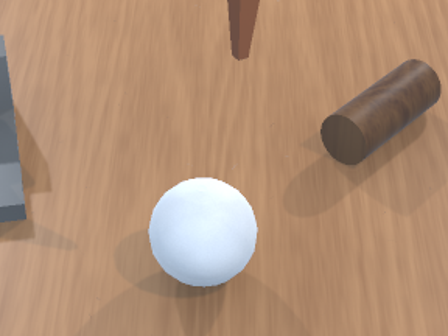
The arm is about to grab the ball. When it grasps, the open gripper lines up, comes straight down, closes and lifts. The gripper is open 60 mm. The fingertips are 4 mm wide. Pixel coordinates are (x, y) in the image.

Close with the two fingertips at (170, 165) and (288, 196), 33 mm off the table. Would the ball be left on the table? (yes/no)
yes
